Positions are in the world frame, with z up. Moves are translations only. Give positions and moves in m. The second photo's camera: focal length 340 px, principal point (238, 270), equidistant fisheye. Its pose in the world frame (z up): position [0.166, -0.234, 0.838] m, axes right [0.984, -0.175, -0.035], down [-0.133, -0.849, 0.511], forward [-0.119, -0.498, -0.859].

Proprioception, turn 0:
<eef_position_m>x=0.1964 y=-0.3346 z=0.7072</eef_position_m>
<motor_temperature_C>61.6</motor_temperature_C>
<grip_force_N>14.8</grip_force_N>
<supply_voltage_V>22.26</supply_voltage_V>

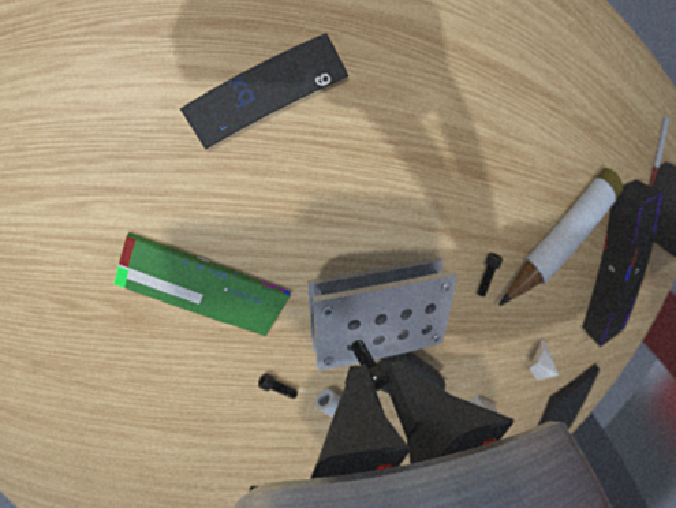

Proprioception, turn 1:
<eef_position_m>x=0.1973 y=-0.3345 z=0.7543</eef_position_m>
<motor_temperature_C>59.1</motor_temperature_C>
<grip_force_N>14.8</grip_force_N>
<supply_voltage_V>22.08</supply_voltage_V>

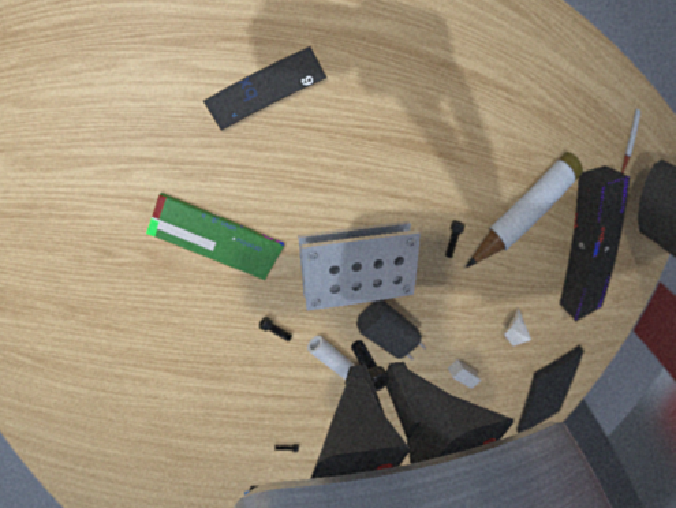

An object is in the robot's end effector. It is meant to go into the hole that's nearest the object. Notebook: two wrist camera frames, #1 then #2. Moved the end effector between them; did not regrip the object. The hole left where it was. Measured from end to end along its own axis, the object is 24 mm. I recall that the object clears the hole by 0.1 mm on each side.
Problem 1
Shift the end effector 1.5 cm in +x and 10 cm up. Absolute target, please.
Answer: x=0.2123 y=-0.3345 z=0.8543
